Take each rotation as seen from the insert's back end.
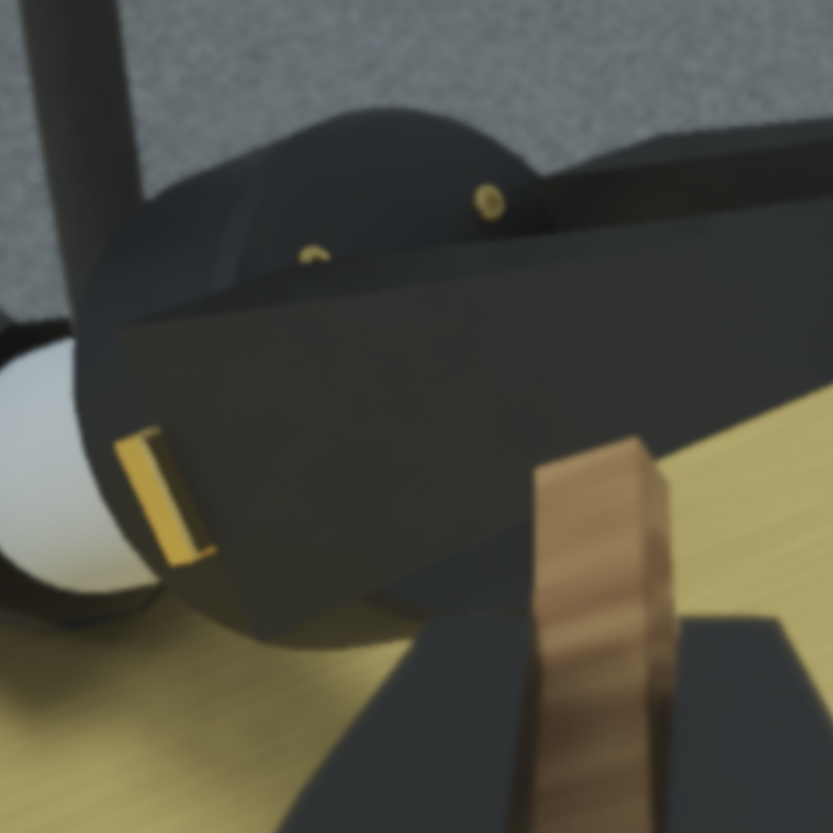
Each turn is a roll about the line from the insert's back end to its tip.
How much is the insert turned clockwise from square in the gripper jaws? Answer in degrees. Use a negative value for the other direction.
-22
